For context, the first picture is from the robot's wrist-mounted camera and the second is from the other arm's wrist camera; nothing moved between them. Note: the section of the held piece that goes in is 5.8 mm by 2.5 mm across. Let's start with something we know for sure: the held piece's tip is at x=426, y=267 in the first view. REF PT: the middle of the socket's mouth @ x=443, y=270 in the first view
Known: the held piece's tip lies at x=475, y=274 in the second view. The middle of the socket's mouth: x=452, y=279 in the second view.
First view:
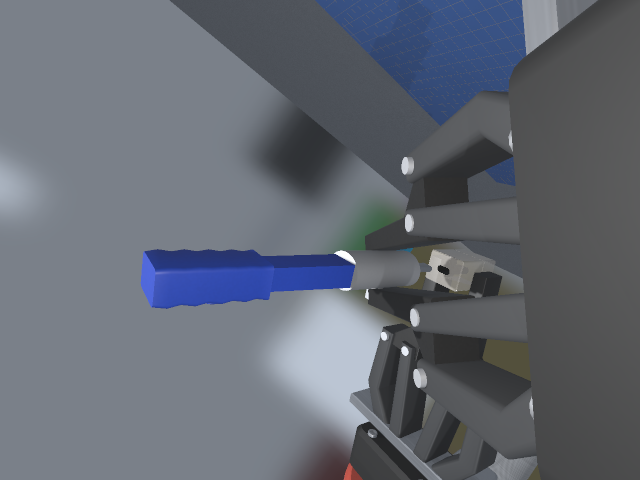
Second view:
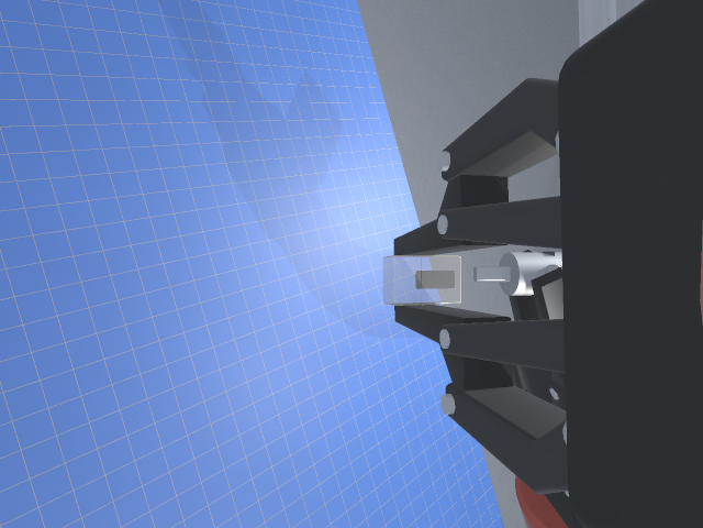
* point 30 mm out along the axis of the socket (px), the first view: x=393, y=272
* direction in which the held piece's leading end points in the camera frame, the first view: [0.81, 0.02, 0.58]
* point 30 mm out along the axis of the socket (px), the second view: x=527, y=278
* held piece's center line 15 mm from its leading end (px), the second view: x=512, y=273
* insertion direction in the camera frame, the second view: [-0.98, 0.01, -0.21]
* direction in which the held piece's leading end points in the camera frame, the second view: [-0.98, 0.01, -0.21]
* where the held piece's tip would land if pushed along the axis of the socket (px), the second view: x=451, y=274
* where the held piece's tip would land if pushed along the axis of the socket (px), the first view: x=440, y=266

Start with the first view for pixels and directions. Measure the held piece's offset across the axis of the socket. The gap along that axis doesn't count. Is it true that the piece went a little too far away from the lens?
Yes

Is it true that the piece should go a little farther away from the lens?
No

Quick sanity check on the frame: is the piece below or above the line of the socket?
Above

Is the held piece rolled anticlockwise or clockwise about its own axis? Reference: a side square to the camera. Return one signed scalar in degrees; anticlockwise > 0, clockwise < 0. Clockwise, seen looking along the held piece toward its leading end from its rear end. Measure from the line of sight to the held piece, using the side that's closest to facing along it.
-23

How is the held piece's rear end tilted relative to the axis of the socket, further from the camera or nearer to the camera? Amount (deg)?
0°

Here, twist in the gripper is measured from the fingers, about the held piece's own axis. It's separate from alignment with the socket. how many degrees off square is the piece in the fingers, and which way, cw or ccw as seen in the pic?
23° cw

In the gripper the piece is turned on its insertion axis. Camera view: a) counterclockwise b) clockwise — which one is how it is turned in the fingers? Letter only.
b
